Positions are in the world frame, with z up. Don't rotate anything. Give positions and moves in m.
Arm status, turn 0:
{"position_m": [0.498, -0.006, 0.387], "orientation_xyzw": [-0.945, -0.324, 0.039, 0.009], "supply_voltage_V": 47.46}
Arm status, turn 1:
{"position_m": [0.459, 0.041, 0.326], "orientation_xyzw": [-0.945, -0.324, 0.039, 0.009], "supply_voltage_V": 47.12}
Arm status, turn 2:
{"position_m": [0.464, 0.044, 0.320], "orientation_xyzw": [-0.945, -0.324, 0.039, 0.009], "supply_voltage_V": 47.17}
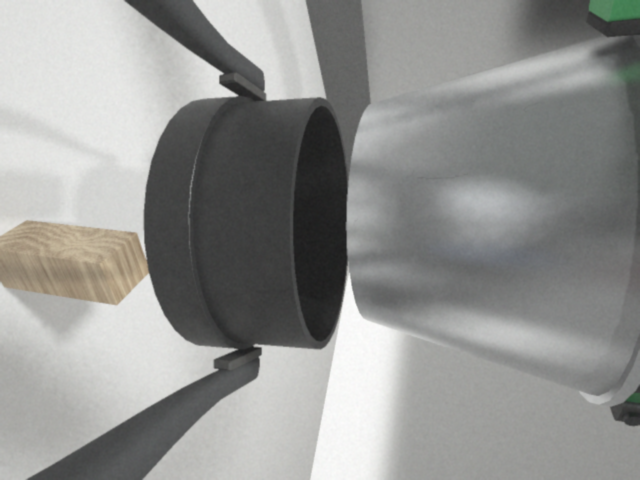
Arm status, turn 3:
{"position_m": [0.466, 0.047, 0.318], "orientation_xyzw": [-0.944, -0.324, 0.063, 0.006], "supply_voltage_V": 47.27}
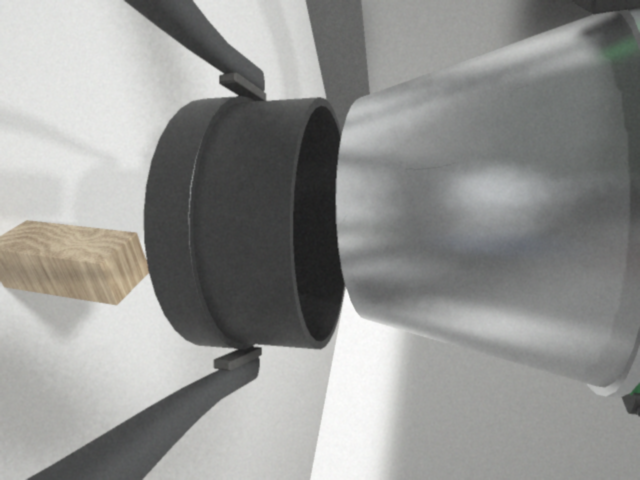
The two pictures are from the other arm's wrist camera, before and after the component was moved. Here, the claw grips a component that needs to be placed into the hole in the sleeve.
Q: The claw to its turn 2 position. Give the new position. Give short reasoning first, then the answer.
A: Now at [0.466, 0.047, 0.318]
Move by [-0.002, -0.003, 0.002]
x: 0.466 - 0.002 = 0.464
y: 0.047 - 0.003 = 0.044
z: 0.318 + 0.002 = 0.320
So: [0.464, 0.044, 0.320]
